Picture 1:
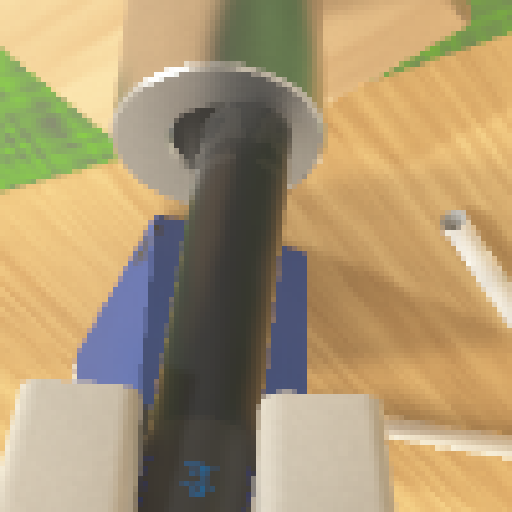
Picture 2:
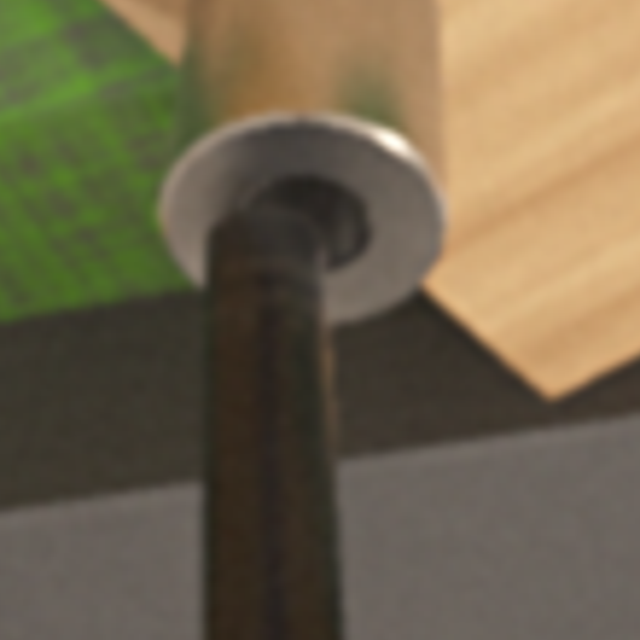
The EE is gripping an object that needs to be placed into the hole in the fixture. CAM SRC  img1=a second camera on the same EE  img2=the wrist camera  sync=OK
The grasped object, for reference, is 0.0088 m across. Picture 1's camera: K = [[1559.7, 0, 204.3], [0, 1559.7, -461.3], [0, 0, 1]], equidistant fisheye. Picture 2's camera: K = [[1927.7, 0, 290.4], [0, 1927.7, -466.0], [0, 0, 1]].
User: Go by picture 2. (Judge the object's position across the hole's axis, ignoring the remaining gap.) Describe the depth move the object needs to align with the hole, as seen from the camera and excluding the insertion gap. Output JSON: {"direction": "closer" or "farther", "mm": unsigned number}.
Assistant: {"direction": "closer", "mm": 1.6}
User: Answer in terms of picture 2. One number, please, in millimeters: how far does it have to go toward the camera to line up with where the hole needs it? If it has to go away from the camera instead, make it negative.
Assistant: +1.6 mm
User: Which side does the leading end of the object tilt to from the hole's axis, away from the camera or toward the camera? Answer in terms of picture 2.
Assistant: Toward
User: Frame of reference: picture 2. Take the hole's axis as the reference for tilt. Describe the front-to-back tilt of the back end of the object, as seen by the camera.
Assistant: Leaning away from the camera
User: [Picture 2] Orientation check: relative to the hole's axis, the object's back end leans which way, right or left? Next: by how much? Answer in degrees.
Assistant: Right, 4 degrees
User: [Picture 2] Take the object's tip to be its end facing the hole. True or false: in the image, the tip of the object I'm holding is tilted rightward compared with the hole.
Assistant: False
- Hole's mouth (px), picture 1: x=217, y=141
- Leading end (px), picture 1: x=247, y=135
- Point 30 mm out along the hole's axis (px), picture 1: x=204, y=391
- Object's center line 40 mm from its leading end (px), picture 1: x=198, y=467
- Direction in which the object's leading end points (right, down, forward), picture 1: [0.12, -0.35, 0.93]
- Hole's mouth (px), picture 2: x=304, y=225
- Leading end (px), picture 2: x=264, y=245
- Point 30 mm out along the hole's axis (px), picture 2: x=286, y=618
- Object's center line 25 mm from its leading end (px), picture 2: x=272, y=581
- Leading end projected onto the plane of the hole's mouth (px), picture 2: x=264, y=239
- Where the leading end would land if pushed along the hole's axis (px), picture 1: x=247, y=131
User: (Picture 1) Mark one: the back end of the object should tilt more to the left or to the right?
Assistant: right
